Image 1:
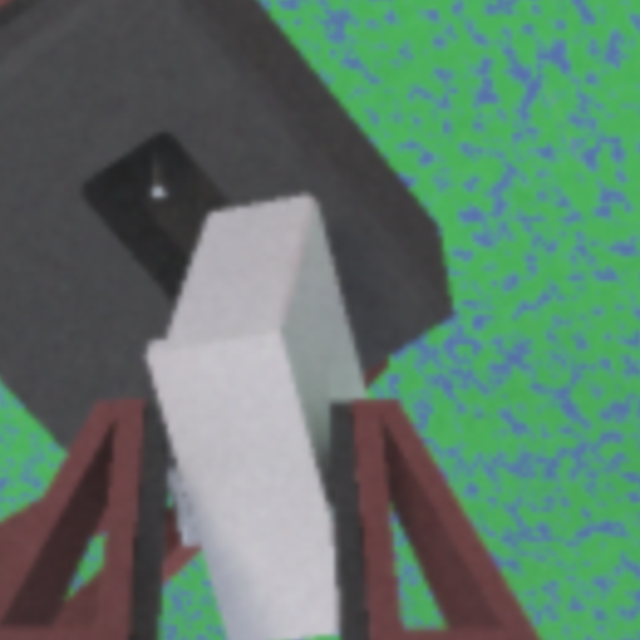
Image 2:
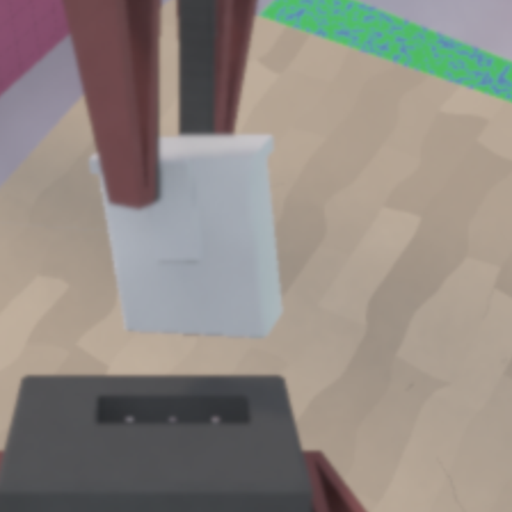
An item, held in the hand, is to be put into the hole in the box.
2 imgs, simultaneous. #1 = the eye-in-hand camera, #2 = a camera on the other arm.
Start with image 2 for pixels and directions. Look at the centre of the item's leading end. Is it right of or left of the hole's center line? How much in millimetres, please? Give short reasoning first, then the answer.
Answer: Leading end at (203, 322), hole at (172, 409)
Gap along the axis ≈ 11.0 mm
Pushed straight in, it lands at (202, 392)
Its miss has a component of 29.3 px right
Scale that way ≈ 7.06 px/mm
Offset = 29.3 / 7.06 = 4.2 mm
So: 4.2 mm right
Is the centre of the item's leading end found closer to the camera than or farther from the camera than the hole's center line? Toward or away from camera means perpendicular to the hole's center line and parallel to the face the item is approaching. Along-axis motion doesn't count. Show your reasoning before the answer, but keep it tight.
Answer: Image 2: leading end at (203, 322), hole at (172, 409)
Image 1: leading end at (292, 328), hole at (203, 255)
Let g be the gap along the axis, d the offset away from image 2's camera, and s the offset to the right in image 2
s ≈ 4.2 mm
In image 2 it looks 12.2 mm out along the axis: 0.89 g + 0.45 d - 0.01 s = 12.2
In image 1 it looks 6.8 mm across the axis (right is positive): 0.81 d + 0.58 s = 6.8
Solving: g = 11.0 mm, d = 5.4 mm
So: Farther
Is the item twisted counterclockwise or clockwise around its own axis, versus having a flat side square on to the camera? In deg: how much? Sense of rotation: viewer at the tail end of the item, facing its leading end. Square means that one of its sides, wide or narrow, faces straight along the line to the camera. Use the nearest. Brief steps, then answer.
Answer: Across its leading end, its midline runs from (134, 318) to (275, 325)
Square to the camera, that would run from (129, 331) to (277, 312)
So it's rolled about 23° clockwise
So: 23° clockwise
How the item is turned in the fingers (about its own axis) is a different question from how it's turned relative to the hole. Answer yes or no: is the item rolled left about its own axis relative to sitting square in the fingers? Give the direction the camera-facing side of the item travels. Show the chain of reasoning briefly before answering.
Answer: Across its leading end, its midline runs from (134, 318) to (275, 325)
Square in the fingers, that would run from (143, 311) to (267, 333)
So it's rolled about 14° right
So: No
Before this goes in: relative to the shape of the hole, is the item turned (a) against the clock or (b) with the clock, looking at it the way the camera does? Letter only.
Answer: b
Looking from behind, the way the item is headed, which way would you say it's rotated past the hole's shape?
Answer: Clockwise.
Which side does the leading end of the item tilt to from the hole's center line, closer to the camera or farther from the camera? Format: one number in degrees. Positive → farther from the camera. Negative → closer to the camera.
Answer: 3
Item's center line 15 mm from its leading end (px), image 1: (271, 420)
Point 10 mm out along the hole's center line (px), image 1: (202, 318)
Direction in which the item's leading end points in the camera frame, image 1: [0.13, -0.36, 0.92]
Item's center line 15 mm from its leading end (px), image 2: (190, 222)
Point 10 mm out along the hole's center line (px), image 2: (173, 343)
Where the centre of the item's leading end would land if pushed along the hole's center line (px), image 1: (289, 258)
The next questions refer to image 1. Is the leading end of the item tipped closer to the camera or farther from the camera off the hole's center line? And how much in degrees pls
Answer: 5° farther
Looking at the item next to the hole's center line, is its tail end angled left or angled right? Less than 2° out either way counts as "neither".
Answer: Left
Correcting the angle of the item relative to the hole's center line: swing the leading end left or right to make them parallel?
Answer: Left
